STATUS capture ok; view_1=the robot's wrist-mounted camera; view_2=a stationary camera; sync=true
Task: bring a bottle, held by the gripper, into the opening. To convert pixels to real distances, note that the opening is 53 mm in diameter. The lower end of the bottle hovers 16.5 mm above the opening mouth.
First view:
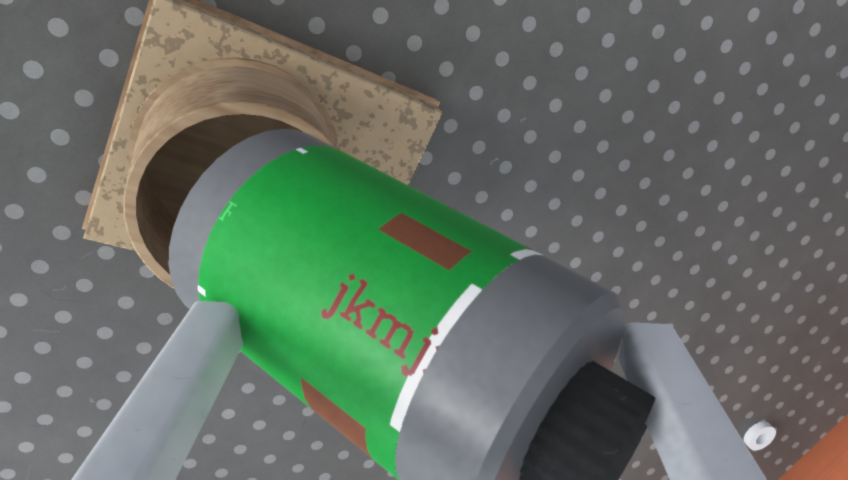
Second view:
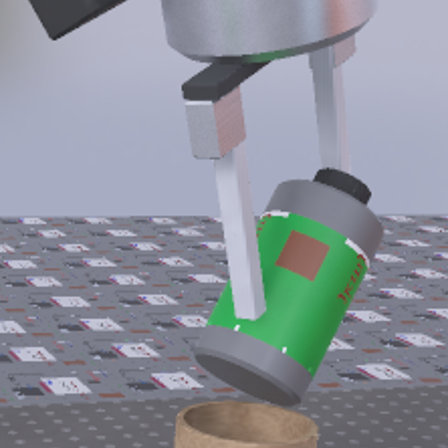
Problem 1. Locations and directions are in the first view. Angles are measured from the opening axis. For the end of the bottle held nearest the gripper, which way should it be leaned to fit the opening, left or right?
left
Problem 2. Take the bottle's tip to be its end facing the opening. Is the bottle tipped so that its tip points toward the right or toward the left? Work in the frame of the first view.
Its tip points toward the left.
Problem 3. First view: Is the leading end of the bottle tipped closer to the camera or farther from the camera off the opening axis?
closer
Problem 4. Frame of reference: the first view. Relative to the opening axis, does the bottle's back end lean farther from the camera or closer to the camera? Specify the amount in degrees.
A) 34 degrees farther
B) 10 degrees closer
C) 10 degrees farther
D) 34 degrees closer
C
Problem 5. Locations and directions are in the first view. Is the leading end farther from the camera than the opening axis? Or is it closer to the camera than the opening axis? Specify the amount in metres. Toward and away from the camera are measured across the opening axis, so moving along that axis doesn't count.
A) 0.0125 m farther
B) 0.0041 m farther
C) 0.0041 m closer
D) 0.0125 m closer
C
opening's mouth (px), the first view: (245, 212)
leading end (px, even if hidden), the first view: (258, 225)
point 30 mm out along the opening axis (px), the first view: (253, 269)
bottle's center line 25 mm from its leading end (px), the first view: (330, 272)
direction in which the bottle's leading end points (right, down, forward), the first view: [-0.76, -0.43, 0.48]
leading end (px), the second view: (244, 380)
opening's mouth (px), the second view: (247, 421)
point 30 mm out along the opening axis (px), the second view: (253, 352)
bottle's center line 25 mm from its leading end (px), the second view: (270, 328)
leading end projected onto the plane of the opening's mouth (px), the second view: (240, 418)
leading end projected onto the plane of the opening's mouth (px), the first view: (253, 196)
